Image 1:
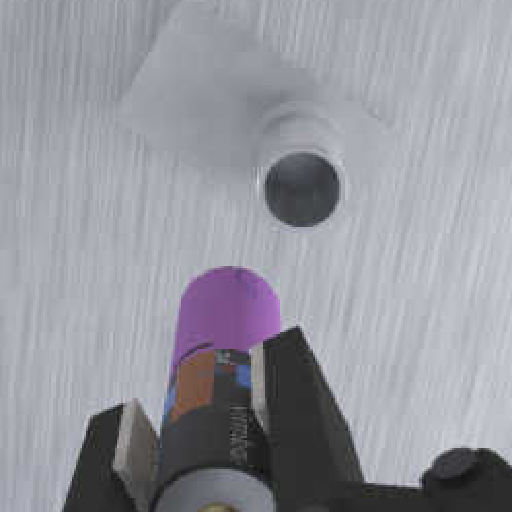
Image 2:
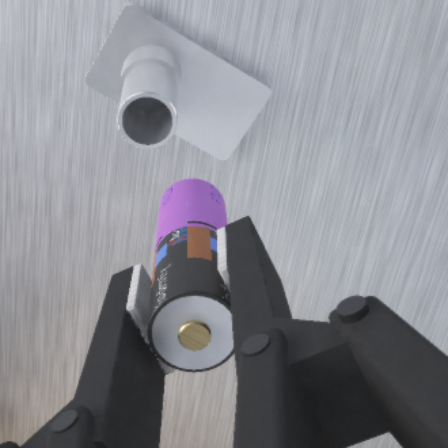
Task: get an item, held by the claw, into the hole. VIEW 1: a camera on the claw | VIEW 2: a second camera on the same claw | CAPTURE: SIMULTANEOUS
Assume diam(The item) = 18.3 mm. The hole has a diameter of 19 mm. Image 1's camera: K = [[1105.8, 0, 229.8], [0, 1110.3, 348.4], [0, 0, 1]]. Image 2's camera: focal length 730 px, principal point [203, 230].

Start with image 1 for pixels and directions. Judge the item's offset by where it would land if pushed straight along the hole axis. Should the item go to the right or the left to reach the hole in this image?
The right

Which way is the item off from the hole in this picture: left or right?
left

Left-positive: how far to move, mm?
-15.3 mm

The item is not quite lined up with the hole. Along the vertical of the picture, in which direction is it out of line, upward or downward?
Downward

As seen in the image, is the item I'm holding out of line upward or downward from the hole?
downward

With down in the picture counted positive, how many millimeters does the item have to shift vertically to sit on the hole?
-4.2 mm

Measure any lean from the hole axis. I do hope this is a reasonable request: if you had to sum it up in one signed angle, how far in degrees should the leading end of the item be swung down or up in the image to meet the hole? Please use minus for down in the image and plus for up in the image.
-5°

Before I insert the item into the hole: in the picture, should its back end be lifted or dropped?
Lifted

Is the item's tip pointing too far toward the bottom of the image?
No
